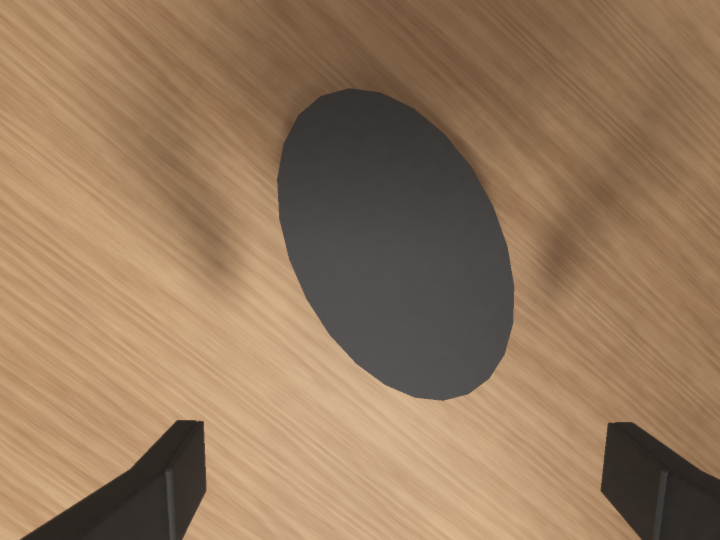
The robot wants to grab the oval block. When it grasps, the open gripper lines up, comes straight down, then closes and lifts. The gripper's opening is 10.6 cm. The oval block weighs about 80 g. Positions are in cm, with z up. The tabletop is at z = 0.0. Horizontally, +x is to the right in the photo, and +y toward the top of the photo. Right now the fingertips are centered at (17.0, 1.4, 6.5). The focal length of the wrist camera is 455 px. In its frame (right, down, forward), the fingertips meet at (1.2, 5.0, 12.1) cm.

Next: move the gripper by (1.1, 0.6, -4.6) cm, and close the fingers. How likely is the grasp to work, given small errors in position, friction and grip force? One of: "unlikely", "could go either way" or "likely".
unlikely

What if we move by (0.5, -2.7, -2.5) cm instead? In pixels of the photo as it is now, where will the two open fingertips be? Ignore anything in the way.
(248, 489) and (569, 489)

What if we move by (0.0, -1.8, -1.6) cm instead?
(225, 478) and (569, 479)
